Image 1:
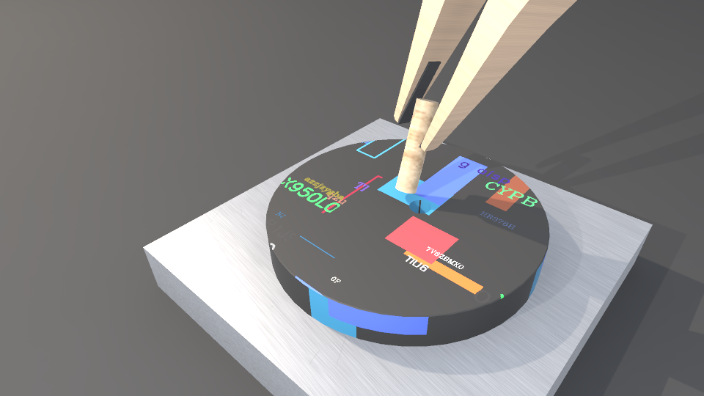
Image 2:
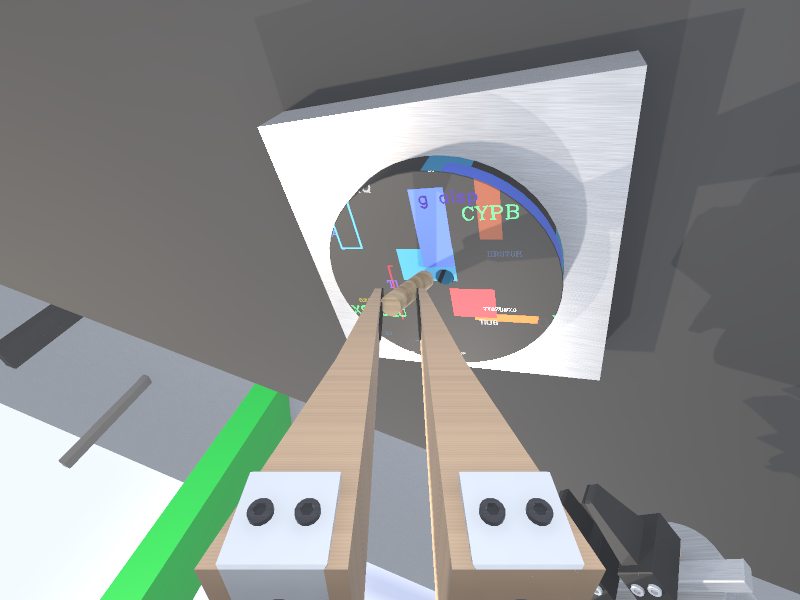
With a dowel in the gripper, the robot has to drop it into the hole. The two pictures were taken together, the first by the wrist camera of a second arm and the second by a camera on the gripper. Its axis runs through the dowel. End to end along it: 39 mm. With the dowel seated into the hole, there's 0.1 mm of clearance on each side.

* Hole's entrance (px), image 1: (420, 206)
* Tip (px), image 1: (405, 189)
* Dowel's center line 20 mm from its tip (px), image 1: (416, 145)
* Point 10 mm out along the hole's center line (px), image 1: (421, 187)
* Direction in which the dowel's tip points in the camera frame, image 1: [-0.20, 0.93, 0.32]
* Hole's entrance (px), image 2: (444, 277)
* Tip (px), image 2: (424, 279)
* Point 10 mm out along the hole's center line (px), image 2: (439, 289)
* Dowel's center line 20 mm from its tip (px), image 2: (408, 291)
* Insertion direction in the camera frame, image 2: [0.31, -0.64, 0.70]
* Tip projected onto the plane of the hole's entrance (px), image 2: (426, 274)
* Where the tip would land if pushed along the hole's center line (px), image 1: (405, 197)
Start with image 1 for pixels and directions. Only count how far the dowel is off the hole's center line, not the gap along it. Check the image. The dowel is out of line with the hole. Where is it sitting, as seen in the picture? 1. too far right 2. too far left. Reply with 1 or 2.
2
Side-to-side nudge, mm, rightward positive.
6.6 mm
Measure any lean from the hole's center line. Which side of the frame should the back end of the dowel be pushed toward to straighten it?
Left
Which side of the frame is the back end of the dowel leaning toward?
Right
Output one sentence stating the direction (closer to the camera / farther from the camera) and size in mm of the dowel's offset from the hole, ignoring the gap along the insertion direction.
The dowel is 6.1 mm farther from the camera.
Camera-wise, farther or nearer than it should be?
Farther
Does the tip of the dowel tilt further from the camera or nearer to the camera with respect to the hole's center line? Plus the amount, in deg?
19° nearer
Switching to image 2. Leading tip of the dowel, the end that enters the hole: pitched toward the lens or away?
Away
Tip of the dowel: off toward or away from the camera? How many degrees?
Away, 18°
